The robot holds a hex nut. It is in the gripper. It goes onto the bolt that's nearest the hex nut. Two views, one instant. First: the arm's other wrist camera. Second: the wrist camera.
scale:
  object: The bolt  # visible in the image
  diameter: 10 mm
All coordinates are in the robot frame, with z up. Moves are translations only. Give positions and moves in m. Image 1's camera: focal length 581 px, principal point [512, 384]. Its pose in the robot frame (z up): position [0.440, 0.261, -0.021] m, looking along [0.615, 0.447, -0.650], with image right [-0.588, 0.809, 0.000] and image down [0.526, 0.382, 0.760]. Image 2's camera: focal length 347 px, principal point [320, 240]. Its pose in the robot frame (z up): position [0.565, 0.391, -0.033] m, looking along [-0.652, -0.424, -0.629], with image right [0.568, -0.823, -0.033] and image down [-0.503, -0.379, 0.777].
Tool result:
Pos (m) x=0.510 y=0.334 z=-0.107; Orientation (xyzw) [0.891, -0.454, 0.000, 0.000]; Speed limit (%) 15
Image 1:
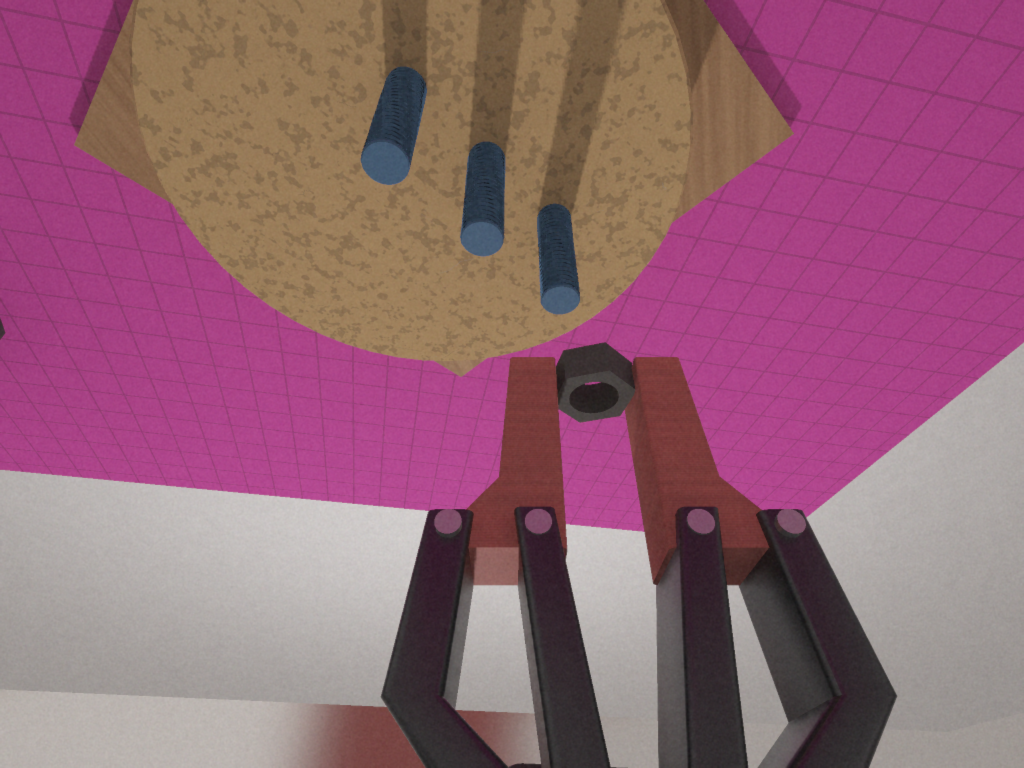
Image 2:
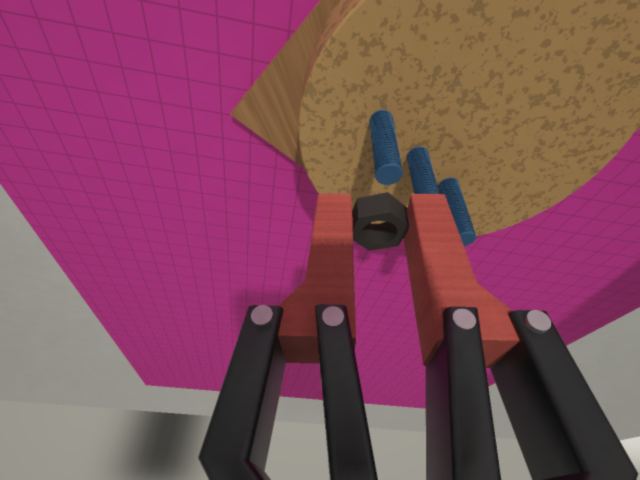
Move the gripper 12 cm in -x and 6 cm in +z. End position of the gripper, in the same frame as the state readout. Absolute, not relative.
x=0.390 y=0.334 z=-0.047
